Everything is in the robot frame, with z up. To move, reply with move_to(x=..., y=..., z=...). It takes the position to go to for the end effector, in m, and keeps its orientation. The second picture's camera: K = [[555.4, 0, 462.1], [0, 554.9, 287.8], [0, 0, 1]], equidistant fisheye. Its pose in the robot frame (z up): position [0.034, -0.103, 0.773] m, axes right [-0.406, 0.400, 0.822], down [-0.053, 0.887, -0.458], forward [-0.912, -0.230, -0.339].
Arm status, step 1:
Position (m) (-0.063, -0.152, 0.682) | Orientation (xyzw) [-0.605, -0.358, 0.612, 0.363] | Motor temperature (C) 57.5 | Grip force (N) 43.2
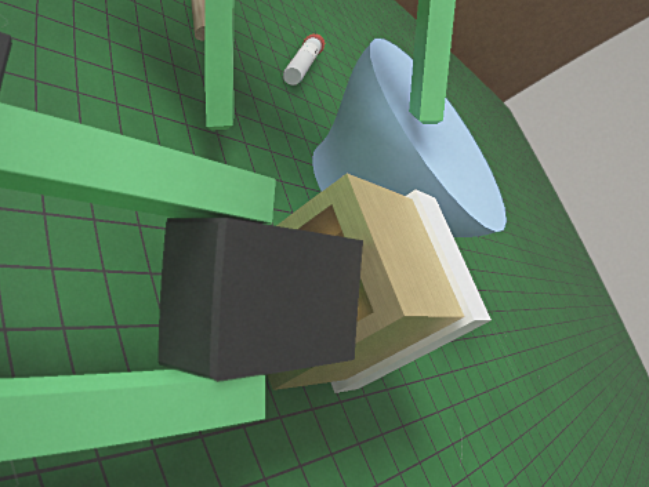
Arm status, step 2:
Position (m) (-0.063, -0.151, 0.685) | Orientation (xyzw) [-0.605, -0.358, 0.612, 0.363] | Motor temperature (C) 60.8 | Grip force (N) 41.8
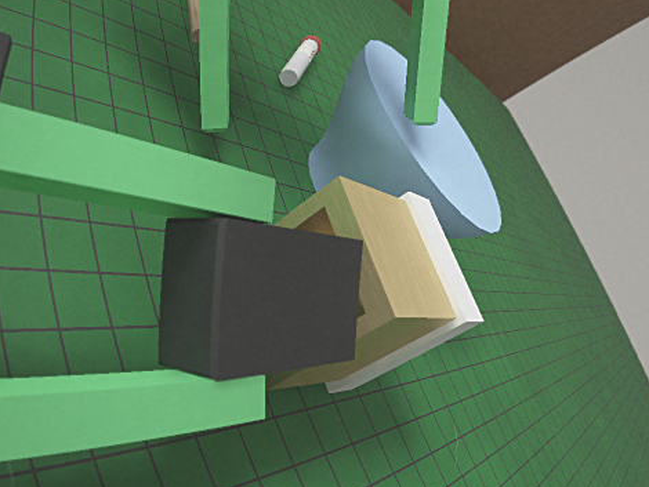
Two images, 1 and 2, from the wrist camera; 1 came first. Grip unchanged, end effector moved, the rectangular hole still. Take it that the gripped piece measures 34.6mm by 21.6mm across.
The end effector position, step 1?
(-0.063, -0.152, 0.682)
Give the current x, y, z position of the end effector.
(-0.063, -0.151, 0.685)
